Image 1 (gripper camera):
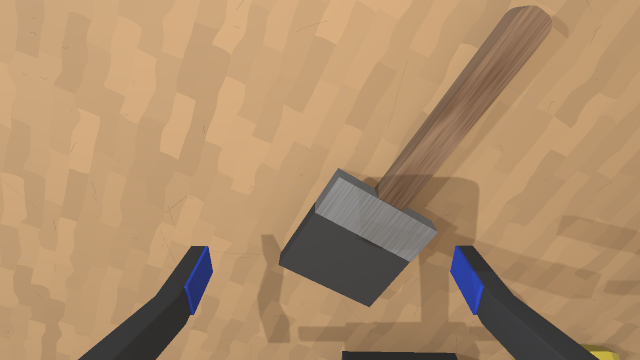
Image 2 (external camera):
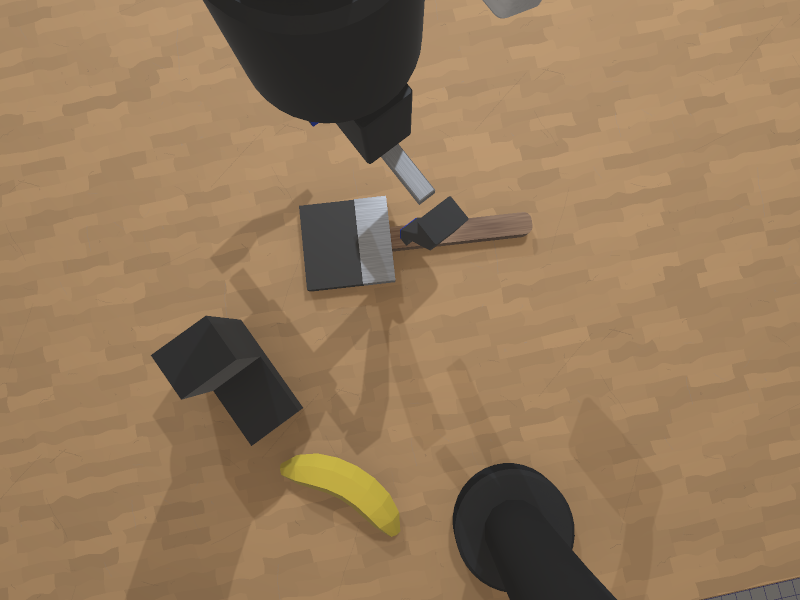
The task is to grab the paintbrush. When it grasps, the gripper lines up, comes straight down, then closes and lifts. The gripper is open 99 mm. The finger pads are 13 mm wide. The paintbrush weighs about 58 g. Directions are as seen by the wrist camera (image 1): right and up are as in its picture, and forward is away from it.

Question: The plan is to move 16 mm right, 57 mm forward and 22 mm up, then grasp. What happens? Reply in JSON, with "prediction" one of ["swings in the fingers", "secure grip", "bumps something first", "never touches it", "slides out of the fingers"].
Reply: {"prediction": "secure grip"}

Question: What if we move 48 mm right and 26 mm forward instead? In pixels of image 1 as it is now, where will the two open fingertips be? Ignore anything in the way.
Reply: [327, 246] and [529, 245]
